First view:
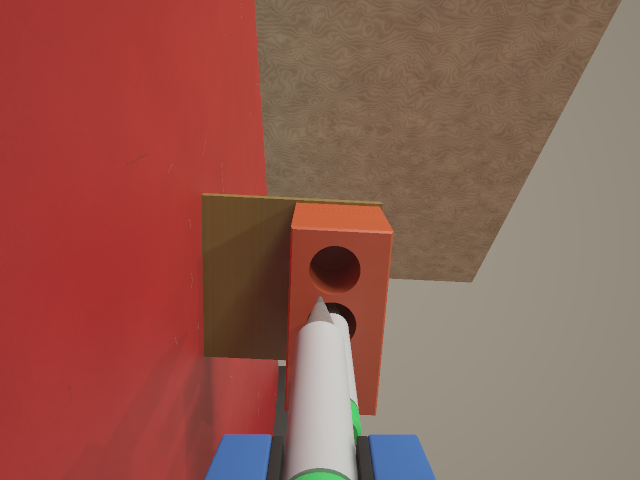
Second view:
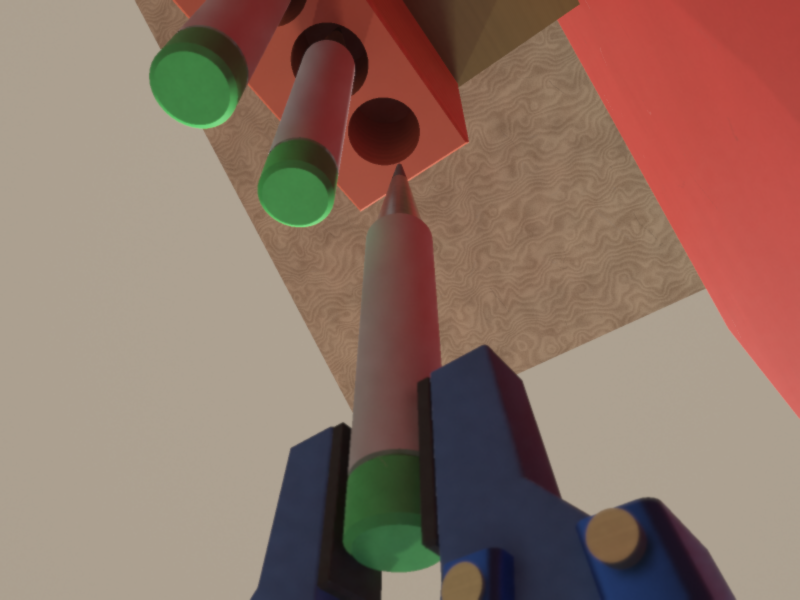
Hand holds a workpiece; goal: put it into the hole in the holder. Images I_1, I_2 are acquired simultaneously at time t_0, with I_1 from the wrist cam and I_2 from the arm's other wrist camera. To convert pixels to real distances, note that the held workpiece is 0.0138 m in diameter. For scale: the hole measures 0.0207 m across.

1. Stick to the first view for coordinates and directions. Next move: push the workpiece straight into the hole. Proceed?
Not yet. Shift the workpiece 5.9 mm to the right. Then push it straight in.
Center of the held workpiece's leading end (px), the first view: (319, 298)
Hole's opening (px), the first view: (334, 270)
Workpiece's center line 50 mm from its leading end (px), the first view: (319, 377)
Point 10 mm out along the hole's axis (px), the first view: (335, 279)
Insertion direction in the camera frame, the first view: [0.00, -0.28, 0.96]
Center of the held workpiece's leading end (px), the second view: (399, 166)
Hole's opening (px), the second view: (383, 132)
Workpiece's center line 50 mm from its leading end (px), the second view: (399, 295)
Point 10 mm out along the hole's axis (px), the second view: (383, 148)
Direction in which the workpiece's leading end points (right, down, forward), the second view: [0.00, -0.64, 0.76]
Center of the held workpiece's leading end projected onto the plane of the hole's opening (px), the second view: (399, 119)
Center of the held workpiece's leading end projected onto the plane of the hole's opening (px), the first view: (319, 271)
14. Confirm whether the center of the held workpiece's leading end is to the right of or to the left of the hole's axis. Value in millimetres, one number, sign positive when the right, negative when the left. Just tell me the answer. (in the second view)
4.3
